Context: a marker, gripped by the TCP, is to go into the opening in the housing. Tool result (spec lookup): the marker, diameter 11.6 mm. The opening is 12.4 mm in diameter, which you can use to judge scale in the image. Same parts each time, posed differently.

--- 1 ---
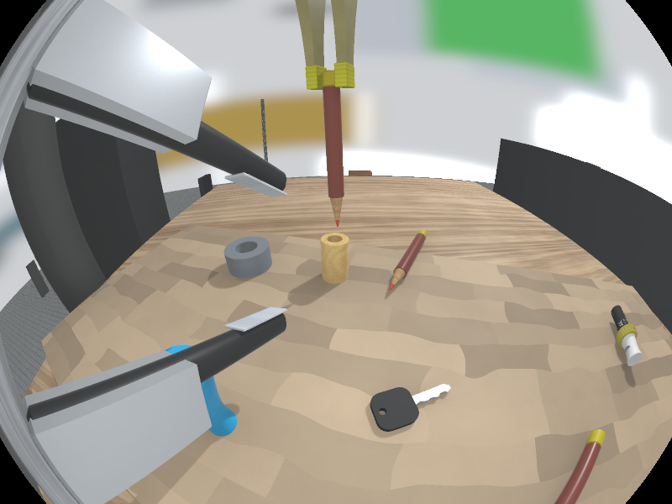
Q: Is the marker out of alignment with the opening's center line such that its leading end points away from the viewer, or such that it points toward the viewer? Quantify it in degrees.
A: Away, 0.7°
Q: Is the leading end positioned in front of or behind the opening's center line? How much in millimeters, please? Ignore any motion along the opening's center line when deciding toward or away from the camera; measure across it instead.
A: In front, 1 mm
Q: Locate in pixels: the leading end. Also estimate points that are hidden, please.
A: (337, 226)
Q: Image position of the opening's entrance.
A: (334, 238)

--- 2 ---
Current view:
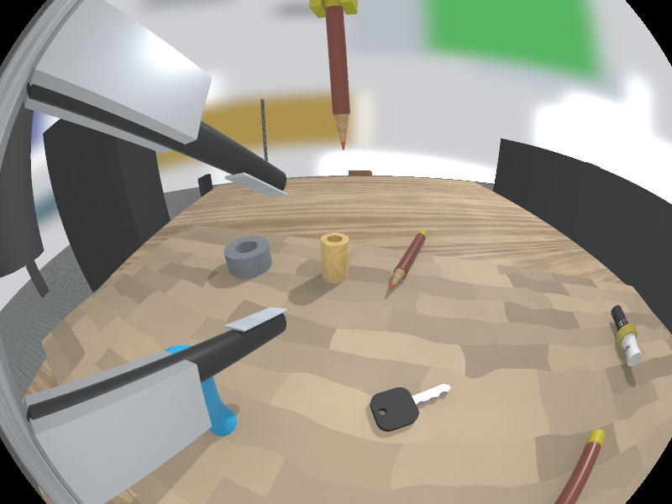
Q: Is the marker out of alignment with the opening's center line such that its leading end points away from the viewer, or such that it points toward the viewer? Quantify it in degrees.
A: Away, 2.8°
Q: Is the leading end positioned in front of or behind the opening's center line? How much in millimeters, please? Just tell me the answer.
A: In front, 3 mm
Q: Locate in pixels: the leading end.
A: (343, 149)
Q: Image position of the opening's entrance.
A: (334, 238)

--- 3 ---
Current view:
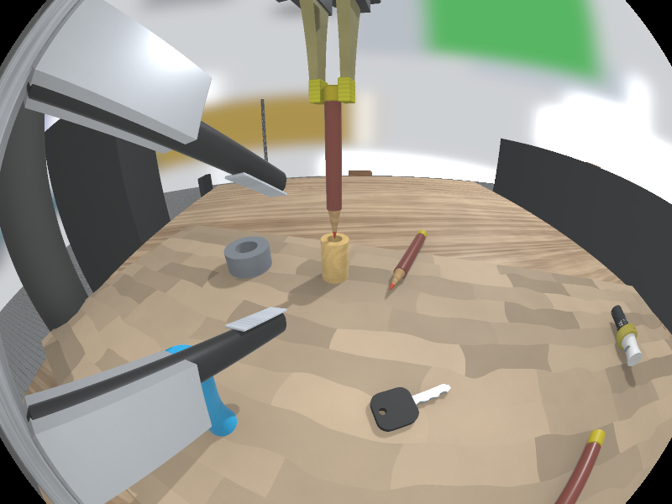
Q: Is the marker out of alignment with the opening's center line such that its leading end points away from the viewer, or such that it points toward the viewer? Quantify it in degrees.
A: 0.0°
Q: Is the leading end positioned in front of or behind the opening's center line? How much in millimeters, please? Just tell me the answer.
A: 0 mm
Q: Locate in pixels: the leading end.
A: (334, 238)
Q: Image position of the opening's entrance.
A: (334, 238)

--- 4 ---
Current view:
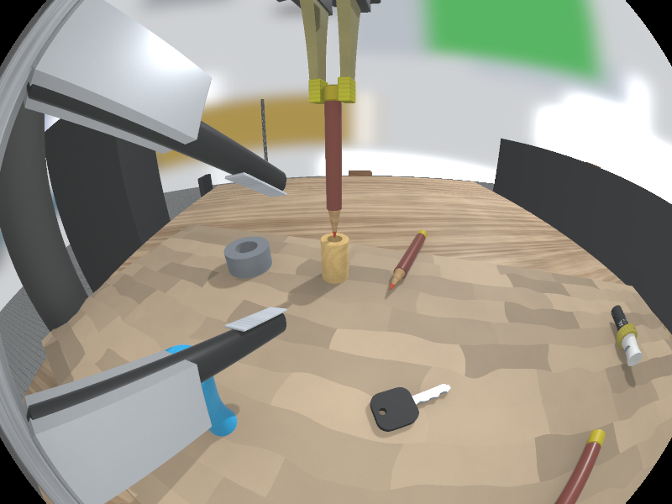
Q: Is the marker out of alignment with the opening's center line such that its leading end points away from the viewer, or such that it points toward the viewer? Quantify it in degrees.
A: 0.0°
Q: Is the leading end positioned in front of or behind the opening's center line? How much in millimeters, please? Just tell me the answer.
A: 0 mm
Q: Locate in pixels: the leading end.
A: (334, 237)
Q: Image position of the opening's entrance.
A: (334, 238)

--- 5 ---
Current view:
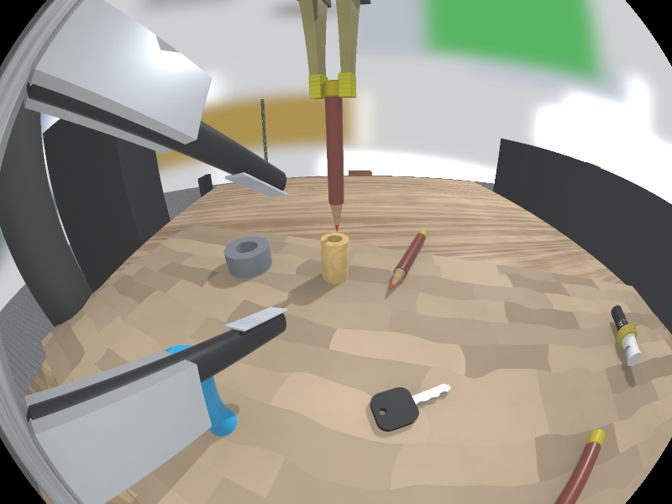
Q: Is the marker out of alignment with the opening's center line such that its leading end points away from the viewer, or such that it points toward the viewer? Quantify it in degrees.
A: Away, 3.8°
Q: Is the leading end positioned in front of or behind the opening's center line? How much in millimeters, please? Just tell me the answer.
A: Behind, 5 mm
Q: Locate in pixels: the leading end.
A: (337, 231)
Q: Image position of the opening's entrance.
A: (334, 238)

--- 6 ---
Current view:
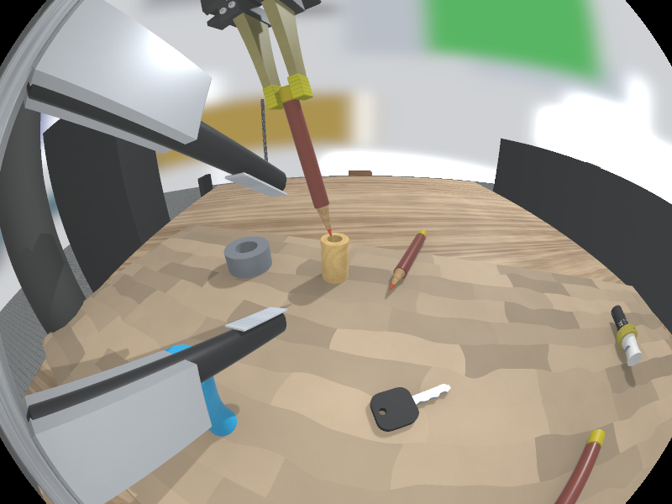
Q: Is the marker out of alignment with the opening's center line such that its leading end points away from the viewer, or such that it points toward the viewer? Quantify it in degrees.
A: Toward, 4.1°
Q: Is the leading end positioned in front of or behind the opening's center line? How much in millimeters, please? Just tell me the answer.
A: In front, 6 mm
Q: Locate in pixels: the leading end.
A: (331, 235)
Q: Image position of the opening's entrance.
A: (334, 238)

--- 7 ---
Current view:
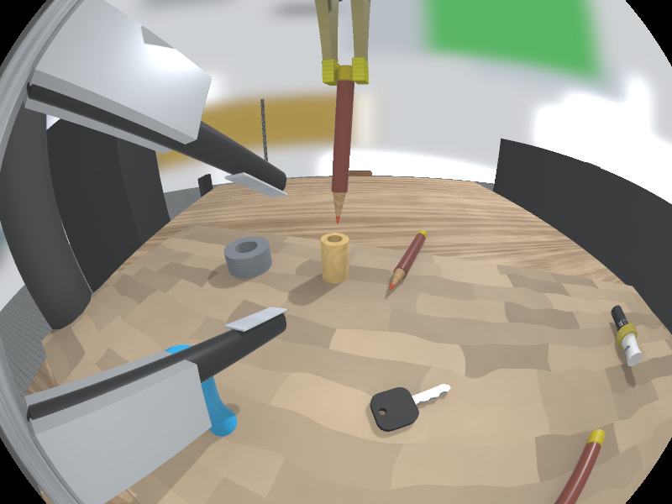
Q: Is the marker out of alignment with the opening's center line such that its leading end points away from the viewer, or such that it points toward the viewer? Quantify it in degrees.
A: Toward, 2.8°
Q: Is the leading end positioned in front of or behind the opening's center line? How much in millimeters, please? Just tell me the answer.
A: In front, 4 mm
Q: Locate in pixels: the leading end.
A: (337, 223)
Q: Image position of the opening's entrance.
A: (334, 238)

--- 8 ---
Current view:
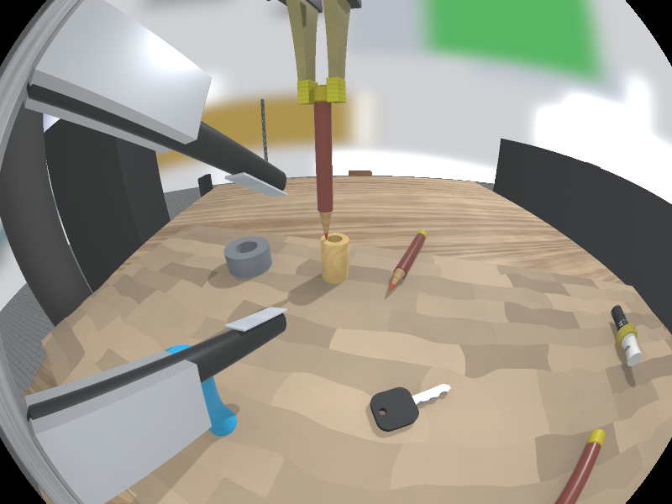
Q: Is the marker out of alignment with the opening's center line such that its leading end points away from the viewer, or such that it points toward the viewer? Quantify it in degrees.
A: Away, 0.5°
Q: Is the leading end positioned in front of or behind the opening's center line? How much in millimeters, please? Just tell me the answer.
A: In front, 1 mm
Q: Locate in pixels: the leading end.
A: (326, 239)
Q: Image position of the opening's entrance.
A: (334, 238)
